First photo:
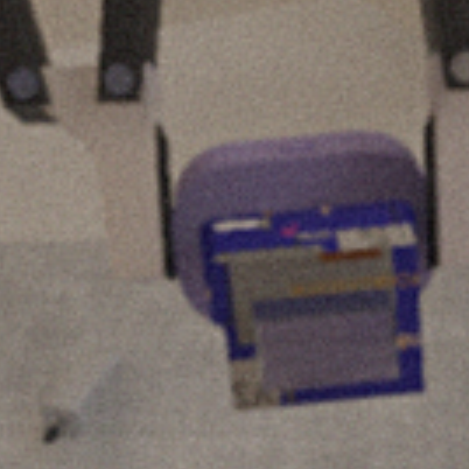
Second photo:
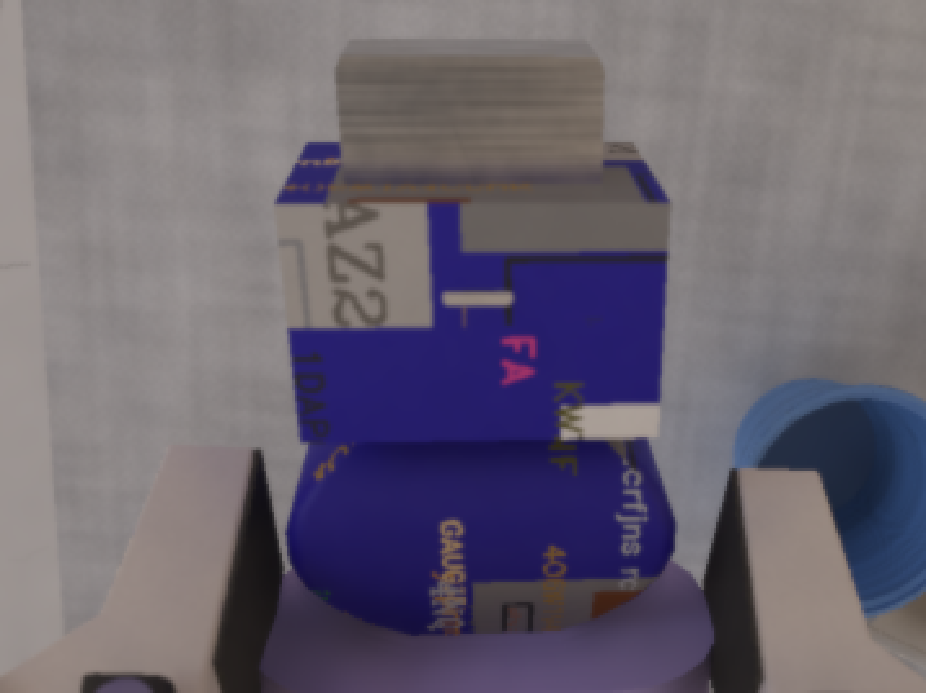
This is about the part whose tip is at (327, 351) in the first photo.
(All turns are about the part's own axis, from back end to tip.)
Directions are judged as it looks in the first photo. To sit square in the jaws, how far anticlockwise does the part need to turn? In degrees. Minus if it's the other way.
-3
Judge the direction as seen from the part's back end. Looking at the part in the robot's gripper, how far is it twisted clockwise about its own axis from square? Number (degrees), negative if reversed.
3
